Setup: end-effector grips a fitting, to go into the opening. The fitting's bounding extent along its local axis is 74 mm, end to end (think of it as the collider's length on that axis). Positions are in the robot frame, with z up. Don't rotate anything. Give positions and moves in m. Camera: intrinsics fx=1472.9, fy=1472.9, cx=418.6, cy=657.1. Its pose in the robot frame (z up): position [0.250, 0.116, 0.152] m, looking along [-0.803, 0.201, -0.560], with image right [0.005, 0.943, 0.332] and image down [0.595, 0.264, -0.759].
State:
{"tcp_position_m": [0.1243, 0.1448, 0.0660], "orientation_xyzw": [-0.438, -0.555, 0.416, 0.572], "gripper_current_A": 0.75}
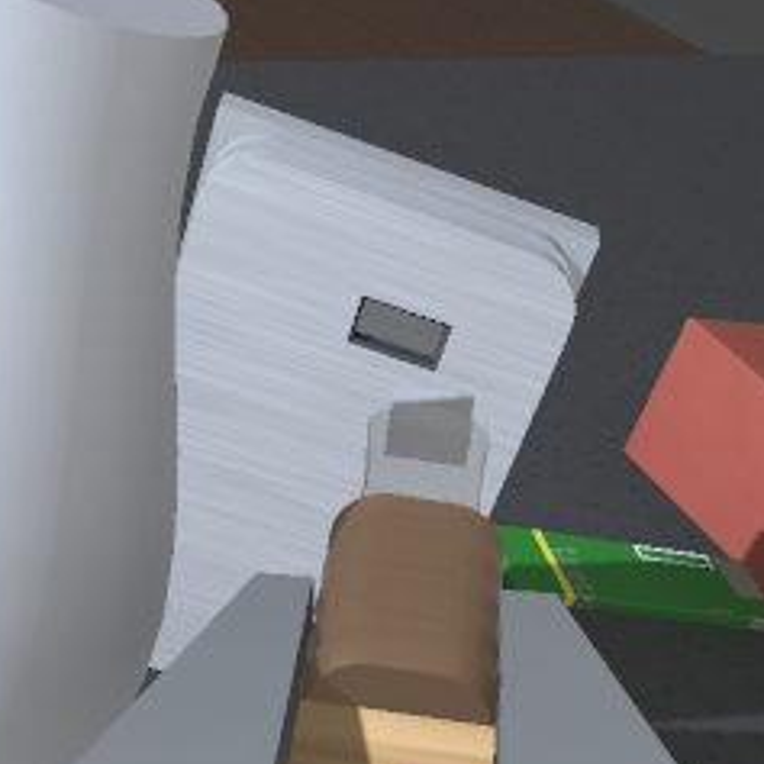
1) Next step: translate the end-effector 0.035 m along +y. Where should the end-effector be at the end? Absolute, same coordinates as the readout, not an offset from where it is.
[0.1243, 0.1798, 0.0660]
